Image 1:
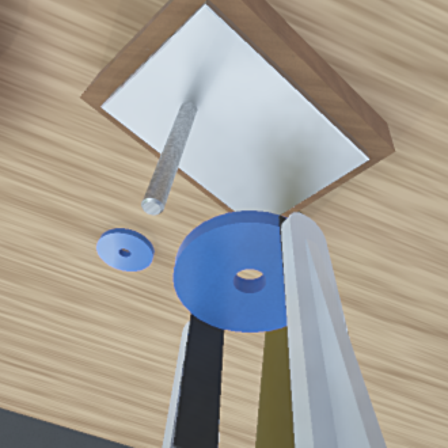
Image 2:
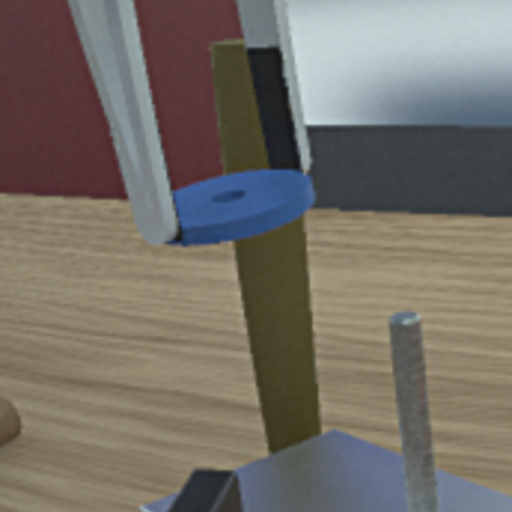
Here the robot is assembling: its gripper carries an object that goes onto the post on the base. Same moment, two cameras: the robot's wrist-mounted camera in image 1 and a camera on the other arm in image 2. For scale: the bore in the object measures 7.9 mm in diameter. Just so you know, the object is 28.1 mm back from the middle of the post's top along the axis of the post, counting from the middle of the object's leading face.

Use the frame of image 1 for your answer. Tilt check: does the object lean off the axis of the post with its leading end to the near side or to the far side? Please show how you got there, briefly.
Leading end at [249, 267]
10 mm back along its center line: [249, 303]
If it were straight, that would be at [245, 305]
The difference has a component of 3.0 px to the near side
At about 2.77 px/mm, that's 3.0 / 2.77 = 1.1 mm
Its rear end leans asin(1.1 / 10) = 6° that way, so its leading end points to the far side
Answer: far side
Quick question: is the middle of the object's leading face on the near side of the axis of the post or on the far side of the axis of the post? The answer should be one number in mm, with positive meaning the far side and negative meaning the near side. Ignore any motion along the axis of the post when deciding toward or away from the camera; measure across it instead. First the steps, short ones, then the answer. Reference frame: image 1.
Image 1: leading end at [249, 267], post at [151, 208]
Image 2: leading end at [232, 215], post at [404, 315]
Let g be the gap along the axis, d the offset away from image 1's camera, and s the offset to the right in image 1
s ≈ 30.0 mm
In image 1 it looks 5.8 mm out along the axis: 0.75 g + 0.65 d - 0.09 s = 5.8
In image 2 it looks 23.8 mm out along the axis: 0.95 g + 0.3 d + 0.09 s = 23.8
Solving: g = 28.4 mm, d = -19.7 mm
Answer: -19.7
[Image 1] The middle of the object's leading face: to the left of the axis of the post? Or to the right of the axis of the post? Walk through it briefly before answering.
Leading end at [249, 267], post at [151, 208]
Gap along the axis ≈ 28.1 mm
Pushed straight on, it lands at [258, 186]
Its miss has a component of 98.0 px right
Scale that way ≈ 3.27 px/mm
Offset = 98.0 / 3.27 = 30.0 mm
Answer: right
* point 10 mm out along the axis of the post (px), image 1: [142, 233]
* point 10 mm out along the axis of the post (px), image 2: [400, 272]
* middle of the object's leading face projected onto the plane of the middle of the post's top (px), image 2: [247, 341]
